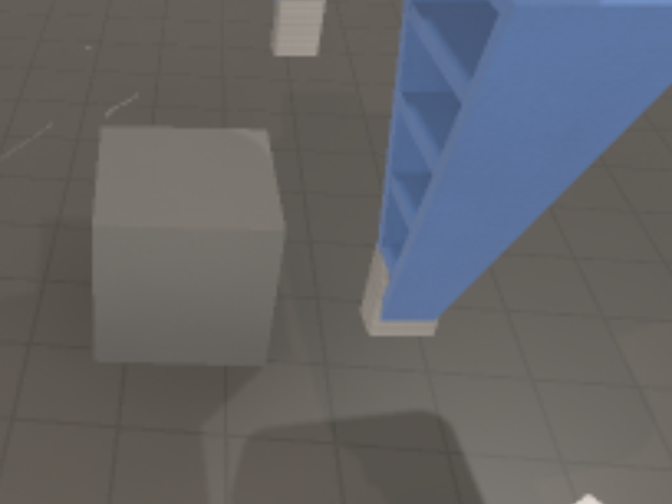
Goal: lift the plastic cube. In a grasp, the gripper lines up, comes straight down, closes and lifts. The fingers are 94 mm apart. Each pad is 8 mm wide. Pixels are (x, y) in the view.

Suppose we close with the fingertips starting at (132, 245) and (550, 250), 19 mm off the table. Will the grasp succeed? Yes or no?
No
